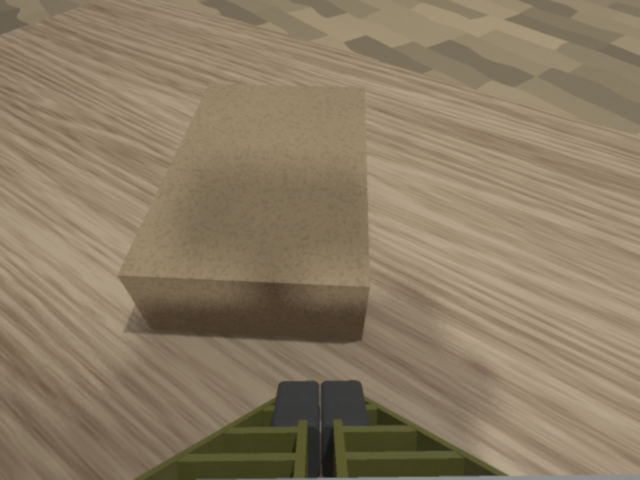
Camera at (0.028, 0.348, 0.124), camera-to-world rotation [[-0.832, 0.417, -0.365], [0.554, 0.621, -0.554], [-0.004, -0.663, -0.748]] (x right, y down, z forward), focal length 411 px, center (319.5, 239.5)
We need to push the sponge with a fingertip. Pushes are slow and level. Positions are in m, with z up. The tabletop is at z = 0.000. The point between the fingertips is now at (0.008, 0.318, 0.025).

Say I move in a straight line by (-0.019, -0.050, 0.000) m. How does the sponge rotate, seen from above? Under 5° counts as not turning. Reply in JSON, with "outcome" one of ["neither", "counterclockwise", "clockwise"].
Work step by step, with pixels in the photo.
The push goes from (320, 404) to (284, 240).
In the photo, it goes mostly up.
The center of mass is at (273, 191). Projected to the push's height, it's at (270, 171).
The push's line passes through the center of mass.
Pushing up, through the center of mass, slides it with almost no turn.
Answer: {"outcome": "neither"}
